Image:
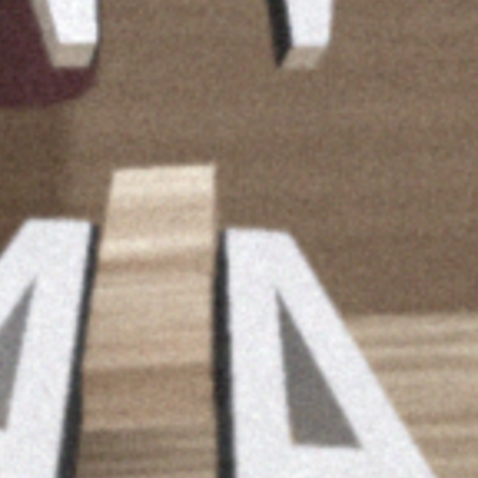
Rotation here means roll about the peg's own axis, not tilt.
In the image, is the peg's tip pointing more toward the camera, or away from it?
away
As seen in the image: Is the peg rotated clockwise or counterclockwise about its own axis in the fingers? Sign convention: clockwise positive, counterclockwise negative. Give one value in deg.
-7
